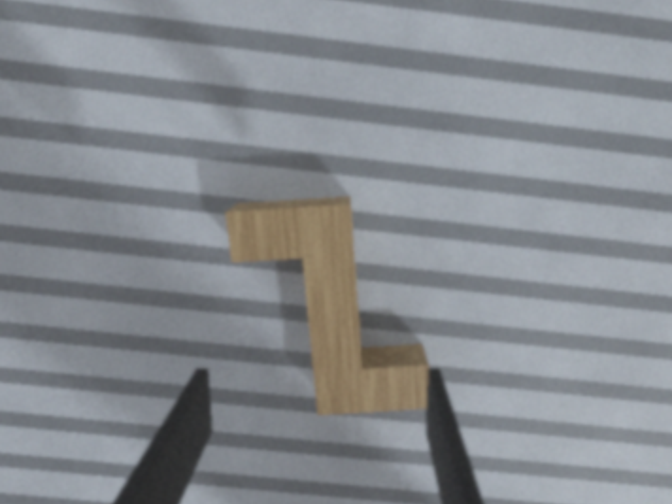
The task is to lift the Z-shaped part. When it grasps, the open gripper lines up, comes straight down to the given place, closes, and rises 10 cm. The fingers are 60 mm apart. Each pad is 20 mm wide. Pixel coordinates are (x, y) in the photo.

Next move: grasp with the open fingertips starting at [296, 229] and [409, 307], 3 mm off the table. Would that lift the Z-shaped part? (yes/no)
no
